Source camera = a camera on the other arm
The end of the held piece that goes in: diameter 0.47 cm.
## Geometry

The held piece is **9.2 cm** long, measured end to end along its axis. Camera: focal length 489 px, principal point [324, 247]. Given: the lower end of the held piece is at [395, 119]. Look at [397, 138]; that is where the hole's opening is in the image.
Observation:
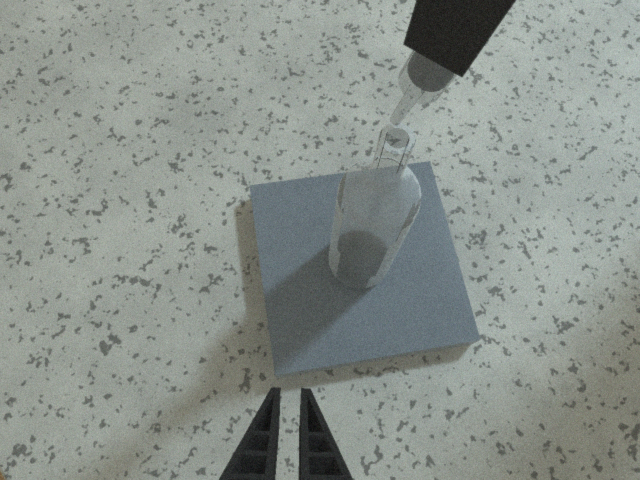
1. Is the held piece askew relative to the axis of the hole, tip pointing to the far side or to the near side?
far side

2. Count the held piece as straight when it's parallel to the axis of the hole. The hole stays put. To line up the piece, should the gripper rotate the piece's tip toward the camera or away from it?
Rotate the tip 4.3° toward the camera.

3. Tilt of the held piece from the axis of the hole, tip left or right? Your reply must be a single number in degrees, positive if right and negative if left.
-10.5

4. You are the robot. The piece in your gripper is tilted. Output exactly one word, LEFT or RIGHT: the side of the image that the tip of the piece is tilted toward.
LEFT

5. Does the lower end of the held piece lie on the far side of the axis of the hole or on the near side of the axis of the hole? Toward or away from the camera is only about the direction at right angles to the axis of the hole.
far side

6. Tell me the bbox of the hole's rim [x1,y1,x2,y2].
[385, 127, 409, 148]

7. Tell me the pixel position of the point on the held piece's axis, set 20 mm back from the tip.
[417, 87]

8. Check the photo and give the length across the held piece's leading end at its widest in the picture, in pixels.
11

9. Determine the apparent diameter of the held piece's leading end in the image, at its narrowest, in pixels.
10

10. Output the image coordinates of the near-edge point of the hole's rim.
[394, 147]

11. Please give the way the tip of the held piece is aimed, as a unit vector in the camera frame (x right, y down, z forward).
[-0.19, 0.23, 0.96]

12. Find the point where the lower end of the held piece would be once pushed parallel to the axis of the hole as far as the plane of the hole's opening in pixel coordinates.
[393, 124]
